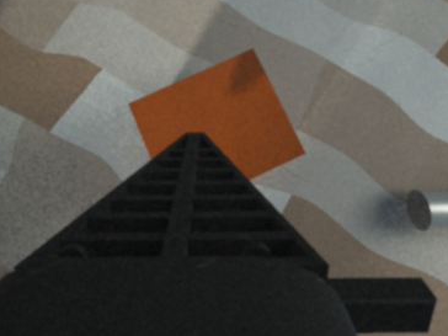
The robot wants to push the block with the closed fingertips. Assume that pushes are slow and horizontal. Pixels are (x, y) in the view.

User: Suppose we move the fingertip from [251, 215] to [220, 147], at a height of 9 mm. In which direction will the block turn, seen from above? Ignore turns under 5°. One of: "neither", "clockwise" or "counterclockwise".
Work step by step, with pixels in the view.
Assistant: In the view, it goes mostly up.
The center of mass is at [215, 132].
The push's line passes through the center of mass.
Pushing up, through the center of mass, slides it with almost no turn.
Answer: neither
